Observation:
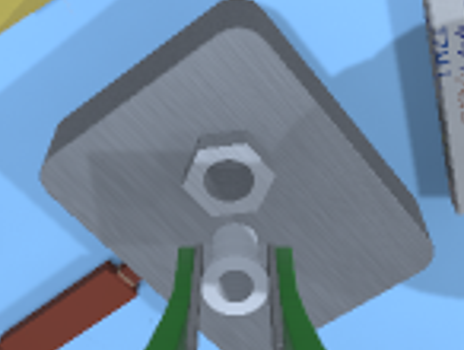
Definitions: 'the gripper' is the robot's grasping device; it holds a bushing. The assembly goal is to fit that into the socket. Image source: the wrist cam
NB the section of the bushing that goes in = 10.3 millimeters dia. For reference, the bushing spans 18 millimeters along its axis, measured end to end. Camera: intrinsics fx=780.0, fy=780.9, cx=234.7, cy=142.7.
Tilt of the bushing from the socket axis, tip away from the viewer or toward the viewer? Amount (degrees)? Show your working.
Tip at (235, 243)
10 mm back along its center line: (235, 266)
If it were straight, that would be at (235, 273)
The difference has a component of 5.9 px toward the viewer
At about 3.65 px/mm, that's 5.9 / 3.65 = 1.6 mm
Its rear end leans asin(1.6 / 10) = 9° that way, so its tip points away from the viewer
Final answer: Away, 9°
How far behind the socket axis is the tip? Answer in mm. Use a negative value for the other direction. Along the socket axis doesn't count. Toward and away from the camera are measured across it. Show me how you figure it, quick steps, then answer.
Tip at (235, 243), socket at (228, 181)
Gap along the axis ≈ 12.4 mm
Pushed straight in, it lands at (234, 211)
Its miss has a component of 30.0 px away from the viewer
Scale that way ≈ 3.51 px/mm
Offset = 30.0 / 3.51 = 8.5 mm
Final answer: +8.5
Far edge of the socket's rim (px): (229, 202)
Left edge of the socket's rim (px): (203, 181)
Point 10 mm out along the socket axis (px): (228, 206)
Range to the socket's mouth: 18.1 cm
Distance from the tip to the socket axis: 8.7 mm
